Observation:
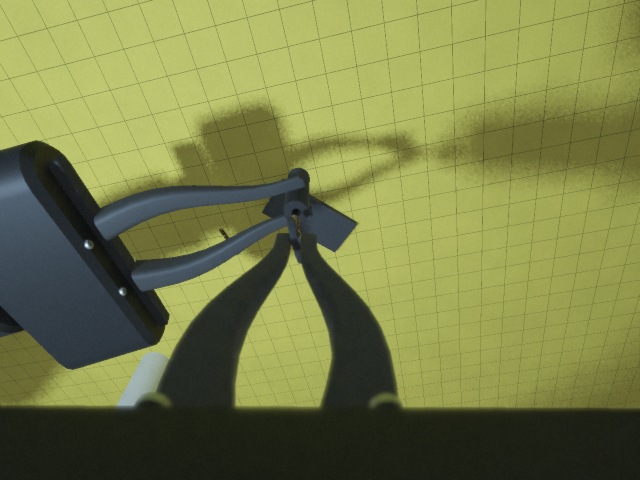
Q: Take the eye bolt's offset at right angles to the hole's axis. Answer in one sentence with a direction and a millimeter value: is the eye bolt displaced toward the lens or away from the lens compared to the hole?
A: It is displaced 1.8 mm toward the lens.
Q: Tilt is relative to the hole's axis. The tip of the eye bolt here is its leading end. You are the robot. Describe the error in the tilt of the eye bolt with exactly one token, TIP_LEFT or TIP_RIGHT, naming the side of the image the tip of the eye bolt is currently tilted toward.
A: TIP_LEFT
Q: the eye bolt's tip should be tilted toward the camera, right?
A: yes
